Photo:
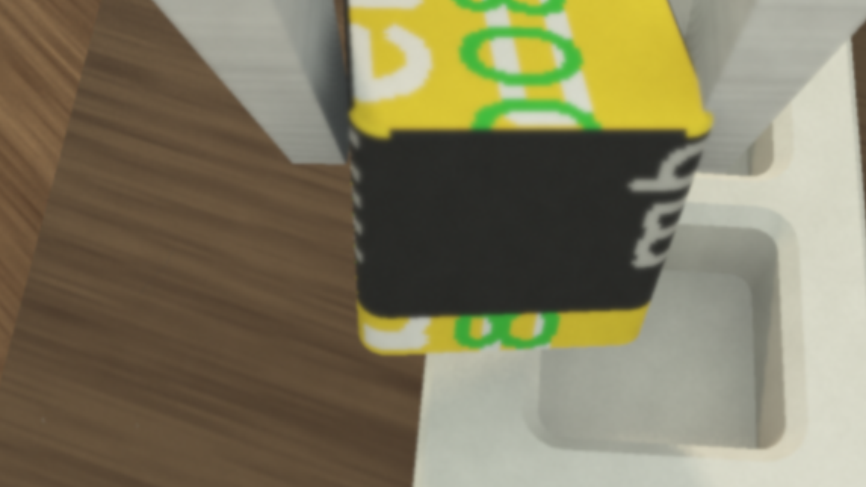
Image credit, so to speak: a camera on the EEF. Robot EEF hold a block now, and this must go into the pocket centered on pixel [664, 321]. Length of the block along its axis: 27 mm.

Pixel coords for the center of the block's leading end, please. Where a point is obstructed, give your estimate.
[489, 246]
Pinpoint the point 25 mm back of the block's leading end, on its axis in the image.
[514, 40]
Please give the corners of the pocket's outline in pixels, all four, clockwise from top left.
[548, 207], [781, 221], [792, 446], [537, 431]
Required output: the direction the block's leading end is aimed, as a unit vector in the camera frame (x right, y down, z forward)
[-0.11, 0.58, 0.81]
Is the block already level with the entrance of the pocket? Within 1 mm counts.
No
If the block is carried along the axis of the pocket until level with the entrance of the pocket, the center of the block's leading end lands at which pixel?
[490, 301]
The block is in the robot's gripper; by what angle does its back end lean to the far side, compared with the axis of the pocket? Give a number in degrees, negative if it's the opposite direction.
16
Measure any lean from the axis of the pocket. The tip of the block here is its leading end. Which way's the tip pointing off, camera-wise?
Toward the camera.
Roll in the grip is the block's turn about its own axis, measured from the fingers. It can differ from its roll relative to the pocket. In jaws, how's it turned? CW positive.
-8°
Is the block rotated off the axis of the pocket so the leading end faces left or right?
Left
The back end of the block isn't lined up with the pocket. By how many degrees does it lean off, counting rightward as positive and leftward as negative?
+2°
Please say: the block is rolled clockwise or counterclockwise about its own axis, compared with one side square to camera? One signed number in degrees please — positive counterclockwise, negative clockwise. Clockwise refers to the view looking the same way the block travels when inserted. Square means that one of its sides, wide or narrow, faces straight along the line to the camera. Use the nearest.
12
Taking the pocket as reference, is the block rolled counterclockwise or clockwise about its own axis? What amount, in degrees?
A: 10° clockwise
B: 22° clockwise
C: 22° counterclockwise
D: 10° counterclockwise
D
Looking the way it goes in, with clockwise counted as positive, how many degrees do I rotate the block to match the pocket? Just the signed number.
+10
